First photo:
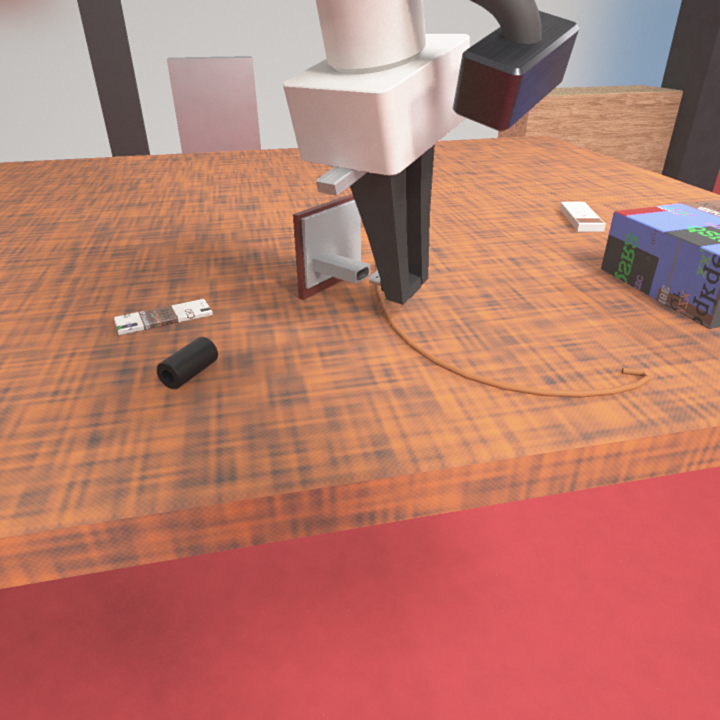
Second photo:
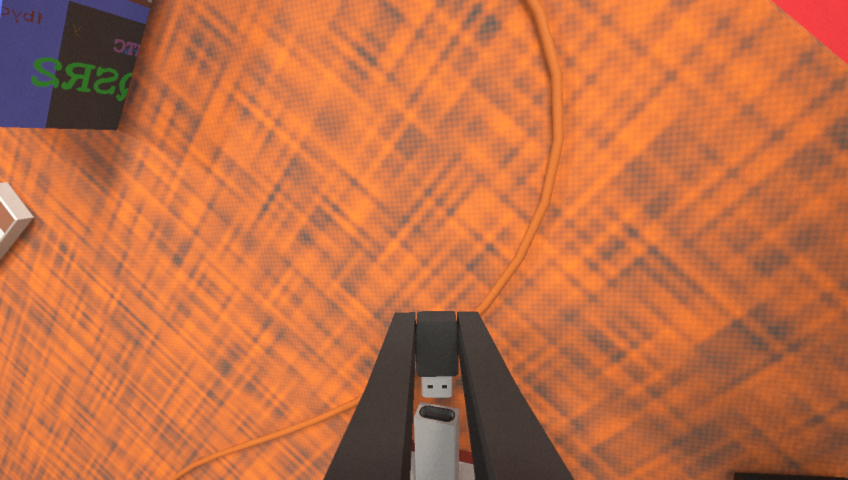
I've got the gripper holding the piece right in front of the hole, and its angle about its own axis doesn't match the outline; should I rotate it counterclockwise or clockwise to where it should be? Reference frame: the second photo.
Rotate it 15° clockwise.

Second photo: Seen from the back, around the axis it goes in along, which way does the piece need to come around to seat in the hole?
Clockwise
